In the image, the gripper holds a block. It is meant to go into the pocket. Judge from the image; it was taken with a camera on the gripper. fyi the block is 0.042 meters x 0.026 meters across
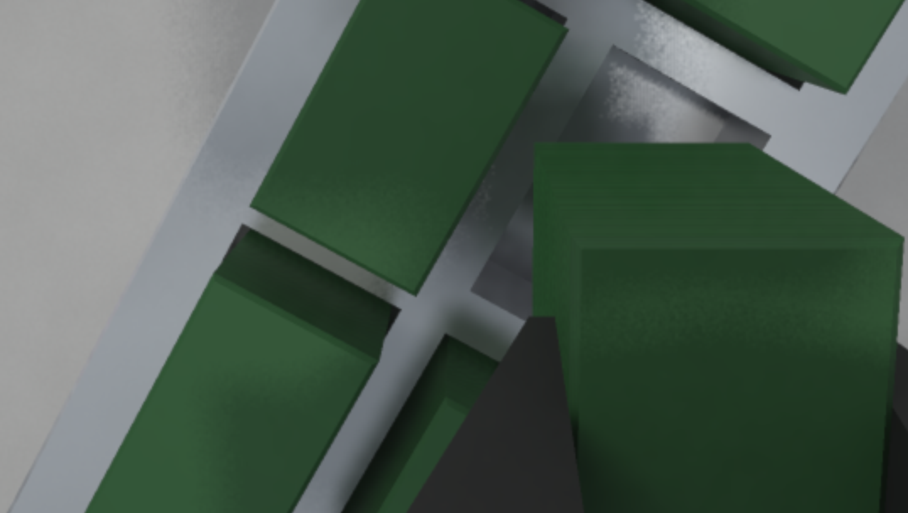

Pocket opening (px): [618, 214]
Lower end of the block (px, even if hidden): [635, 307]
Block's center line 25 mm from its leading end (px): [667, 371]
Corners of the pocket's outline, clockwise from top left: [612, 44], [771, 135], [624, 375], [469, 291]
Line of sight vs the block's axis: 17°
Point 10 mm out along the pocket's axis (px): [626, 227]
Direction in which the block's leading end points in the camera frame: [0.00, -0.20, 0.98]
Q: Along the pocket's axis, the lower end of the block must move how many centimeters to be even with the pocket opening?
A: Hard to tell when looking along the axis: about 3.60 to 5.70 cm. A side view would help.
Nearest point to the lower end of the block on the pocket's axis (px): [657, 276]
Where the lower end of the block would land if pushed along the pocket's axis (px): [601, 238]
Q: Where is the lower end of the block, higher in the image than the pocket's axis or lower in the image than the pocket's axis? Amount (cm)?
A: Lower, 0.40 cm
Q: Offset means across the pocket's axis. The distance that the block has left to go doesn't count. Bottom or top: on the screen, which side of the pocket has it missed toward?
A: bottom
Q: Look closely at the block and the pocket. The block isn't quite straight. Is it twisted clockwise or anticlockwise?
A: anticlockwise
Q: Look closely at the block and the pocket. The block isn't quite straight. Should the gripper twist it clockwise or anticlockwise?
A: clockwise
